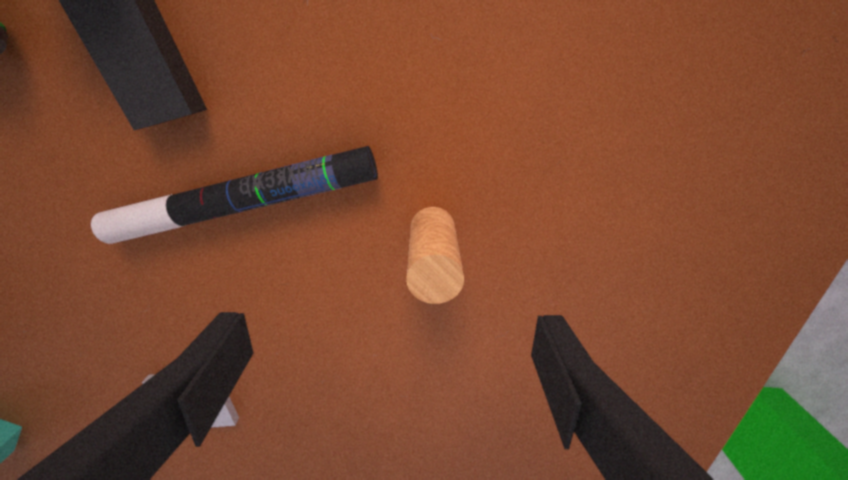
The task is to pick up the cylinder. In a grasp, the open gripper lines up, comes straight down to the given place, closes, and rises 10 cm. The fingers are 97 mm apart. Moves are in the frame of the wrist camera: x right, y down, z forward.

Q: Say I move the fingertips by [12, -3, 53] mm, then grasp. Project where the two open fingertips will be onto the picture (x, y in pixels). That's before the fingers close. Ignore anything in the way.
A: [325, 299] and [526, 301]

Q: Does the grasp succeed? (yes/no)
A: no

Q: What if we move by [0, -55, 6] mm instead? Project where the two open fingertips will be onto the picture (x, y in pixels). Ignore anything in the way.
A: [257, 174] and [529, 177]

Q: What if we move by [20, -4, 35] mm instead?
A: [333, 304] and [556, 306]

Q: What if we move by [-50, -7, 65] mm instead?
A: [210, 289] and [400, 290]

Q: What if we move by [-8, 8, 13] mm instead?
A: [244, 344] and [501, 346]

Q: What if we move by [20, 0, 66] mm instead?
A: [347, 301] and [535, 303]

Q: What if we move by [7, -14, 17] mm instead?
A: [289, 284] and [539, 287]

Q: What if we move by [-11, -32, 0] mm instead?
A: [216, 238] and [500, 241]

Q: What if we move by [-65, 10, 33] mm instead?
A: [133, 337] and [360, 339]
